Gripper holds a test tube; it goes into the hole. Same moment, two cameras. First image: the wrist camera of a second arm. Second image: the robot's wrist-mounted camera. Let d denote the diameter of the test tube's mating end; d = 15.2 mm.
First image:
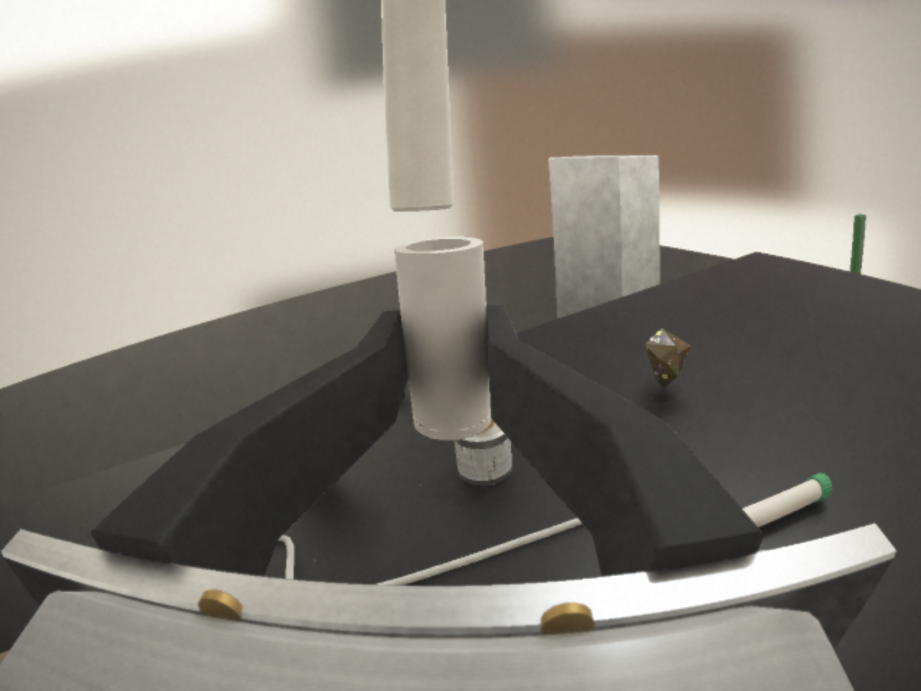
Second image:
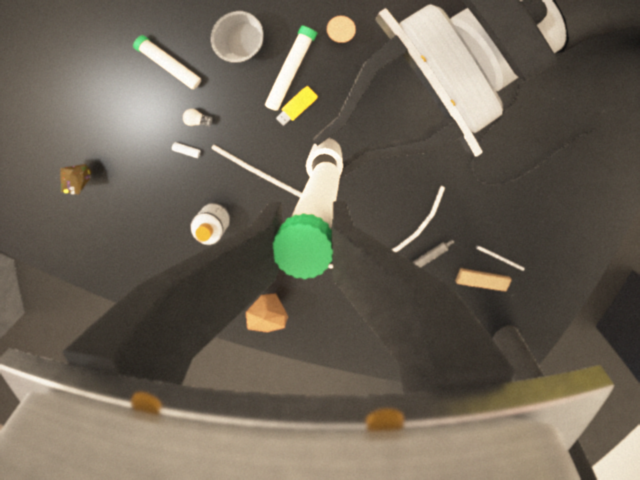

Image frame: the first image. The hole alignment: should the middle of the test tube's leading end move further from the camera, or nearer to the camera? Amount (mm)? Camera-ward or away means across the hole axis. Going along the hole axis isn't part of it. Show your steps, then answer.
The first image: tip at [421, 209], hole at [438, 244]
The second image: tip at [326, 174], hole at [324, 166]
Let g be the gap along the axis, d the offset away from the first image's camera, and s the offset to the right in the first image
s ≈ -3.3 mm
In the first image it looks 8.8 mm out along the axis: 0.99 g + 0.17 d = 8.8
In the second image it looks 4.7 mm out along the axis: 0.21 g + 0.77 d - 0.6 s = 4.7
Solving: g = 8.7 mm, d = 1.2 mm
Answer: nearer, 1.2 mm

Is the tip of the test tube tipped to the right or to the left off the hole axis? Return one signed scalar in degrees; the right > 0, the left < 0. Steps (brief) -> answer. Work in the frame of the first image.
Tip at [421, 209]
30 mm back along its center line: [416, 86]
If it were straight, that would be at [412, 85]
The difference has a component of 3.8 px to the right
At about 4.29 px/mm, that's 3.8 / 4.29 = 0.9 mm
Its back end leans asin(0.9 / 30) = 2° that way, so its tip points to the left
Answer: -2

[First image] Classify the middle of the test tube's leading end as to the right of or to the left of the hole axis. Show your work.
Tip at [421, 209], hole at [438, 244]
Gap along the axis ≈ 8.7 mm
Pushed straight in, it lands at [424, 244]
Its miss has a component of 13.5 px to the left
Scale that way ≈ 4.15 px/mm
Offset = 13.5 / 4.15 = 3.3 mm
Answer: left

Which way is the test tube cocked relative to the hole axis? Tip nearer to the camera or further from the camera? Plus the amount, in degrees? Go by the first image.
nearer, 2 degrees
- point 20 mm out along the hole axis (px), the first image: [432, 161]
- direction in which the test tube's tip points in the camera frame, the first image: [0.04, 0.94, 0.33]
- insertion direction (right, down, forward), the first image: [0.07, 0.93, 0.37]
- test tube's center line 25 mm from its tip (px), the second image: [322, 186]
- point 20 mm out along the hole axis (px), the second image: [323, 173]
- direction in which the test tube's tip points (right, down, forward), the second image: [0.09, -0.42, 0.90]
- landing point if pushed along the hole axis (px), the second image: [326, 171]
